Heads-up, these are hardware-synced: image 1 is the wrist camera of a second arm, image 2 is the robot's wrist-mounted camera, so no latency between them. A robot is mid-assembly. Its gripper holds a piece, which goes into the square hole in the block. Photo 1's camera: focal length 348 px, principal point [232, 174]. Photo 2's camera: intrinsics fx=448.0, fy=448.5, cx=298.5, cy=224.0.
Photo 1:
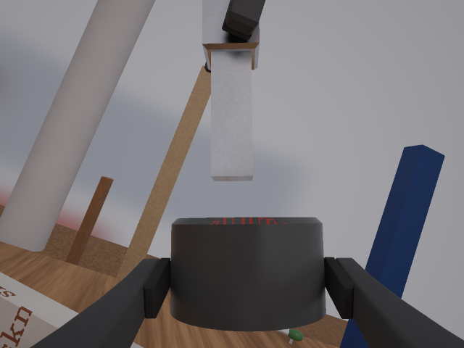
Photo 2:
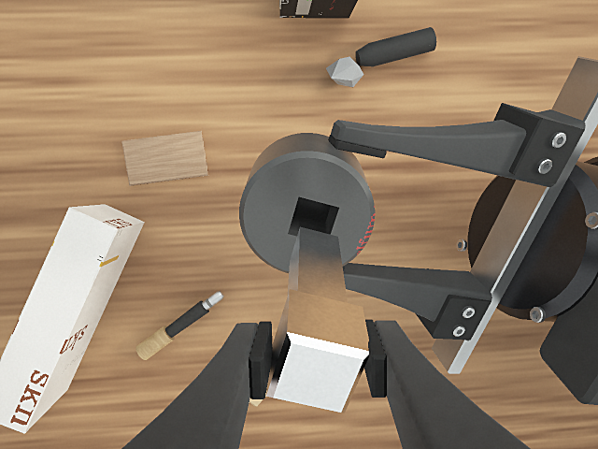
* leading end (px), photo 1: [232, 178]
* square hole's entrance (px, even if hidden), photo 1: [246, 218]
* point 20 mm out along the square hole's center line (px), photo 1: [245, 136]
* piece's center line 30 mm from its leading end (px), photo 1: [231, 60]
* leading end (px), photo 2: [313, 248]
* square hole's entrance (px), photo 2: [313, 220]
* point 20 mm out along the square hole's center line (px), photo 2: [314, 258]
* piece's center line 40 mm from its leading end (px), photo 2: [316, 362]
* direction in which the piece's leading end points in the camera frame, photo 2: [0.02, -0.42, 0.91]
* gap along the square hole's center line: 9.3 mm
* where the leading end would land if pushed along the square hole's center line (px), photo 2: [313, 232]
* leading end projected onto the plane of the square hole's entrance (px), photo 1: [233, 218]
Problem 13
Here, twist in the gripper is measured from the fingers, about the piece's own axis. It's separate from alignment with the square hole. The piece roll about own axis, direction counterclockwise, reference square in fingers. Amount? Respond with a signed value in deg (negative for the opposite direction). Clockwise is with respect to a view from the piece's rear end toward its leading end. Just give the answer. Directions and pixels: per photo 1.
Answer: -17
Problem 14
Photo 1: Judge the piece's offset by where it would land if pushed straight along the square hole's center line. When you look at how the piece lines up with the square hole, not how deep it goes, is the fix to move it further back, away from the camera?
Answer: Yes
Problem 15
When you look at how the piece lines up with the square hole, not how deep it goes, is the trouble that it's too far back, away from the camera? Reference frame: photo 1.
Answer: No
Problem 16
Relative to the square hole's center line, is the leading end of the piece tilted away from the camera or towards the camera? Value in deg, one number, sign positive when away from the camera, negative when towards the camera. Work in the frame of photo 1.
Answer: 0
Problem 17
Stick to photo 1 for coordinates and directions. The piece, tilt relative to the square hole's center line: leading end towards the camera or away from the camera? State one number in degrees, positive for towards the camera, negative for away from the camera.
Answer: 0
